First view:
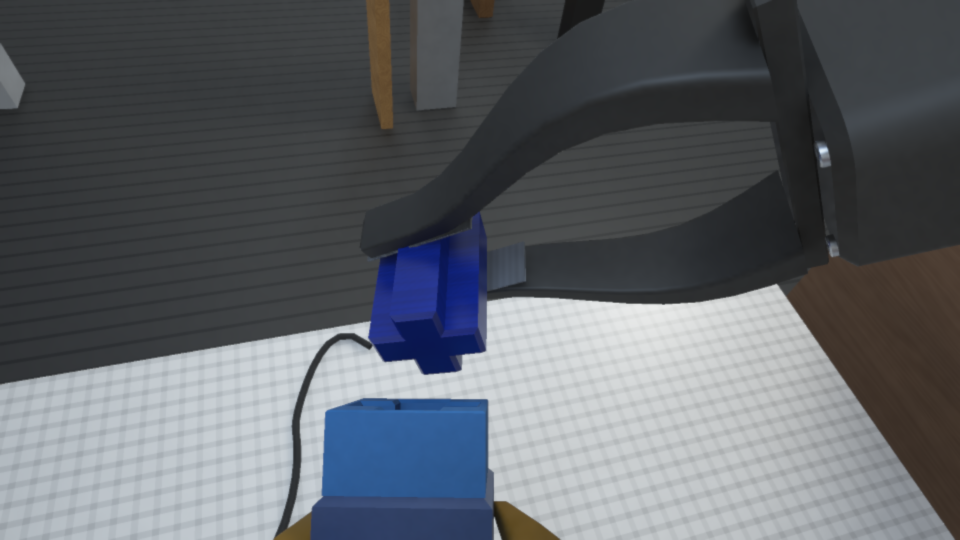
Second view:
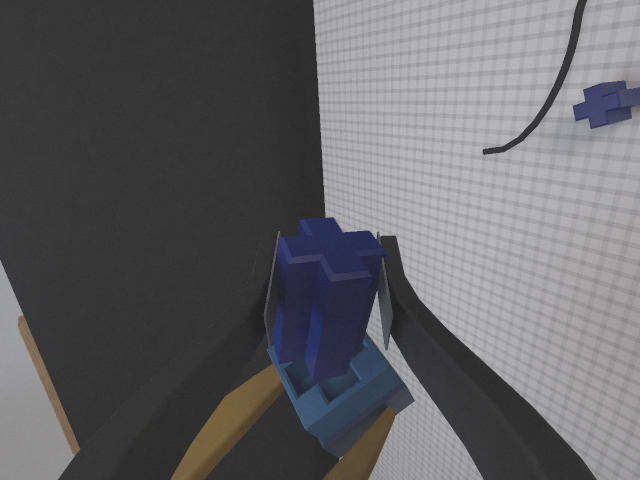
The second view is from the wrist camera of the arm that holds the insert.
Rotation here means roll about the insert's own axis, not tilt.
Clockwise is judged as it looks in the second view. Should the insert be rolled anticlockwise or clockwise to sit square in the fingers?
Clockwise
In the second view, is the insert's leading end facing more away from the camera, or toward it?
Away
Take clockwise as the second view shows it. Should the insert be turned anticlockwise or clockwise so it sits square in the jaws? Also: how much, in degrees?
19° clockwise
